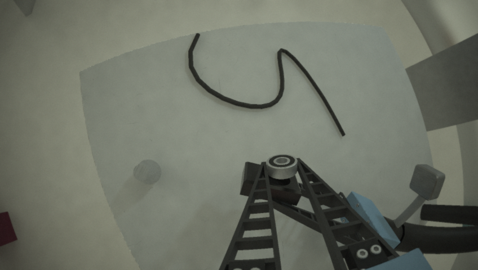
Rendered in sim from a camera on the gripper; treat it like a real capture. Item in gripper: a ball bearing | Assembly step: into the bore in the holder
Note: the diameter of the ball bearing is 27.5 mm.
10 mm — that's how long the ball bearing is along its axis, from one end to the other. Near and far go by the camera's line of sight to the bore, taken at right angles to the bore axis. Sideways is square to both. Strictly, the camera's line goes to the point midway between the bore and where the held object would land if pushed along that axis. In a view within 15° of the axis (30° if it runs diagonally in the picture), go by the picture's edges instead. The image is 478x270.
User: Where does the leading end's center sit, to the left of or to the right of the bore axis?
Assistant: right
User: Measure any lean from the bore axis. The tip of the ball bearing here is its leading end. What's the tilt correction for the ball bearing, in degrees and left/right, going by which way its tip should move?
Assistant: 19.4° left
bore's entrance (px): (276, 177)
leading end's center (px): (282, 170)
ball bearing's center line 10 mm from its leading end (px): (281, 161)
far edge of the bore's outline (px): (279, 171)
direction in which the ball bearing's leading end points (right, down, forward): [0.13, 0.93, 0.34]
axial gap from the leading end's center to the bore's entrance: 11 mm
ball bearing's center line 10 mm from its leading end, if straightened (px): (285, 161)
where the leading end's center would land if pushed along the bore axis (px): (278, 181)
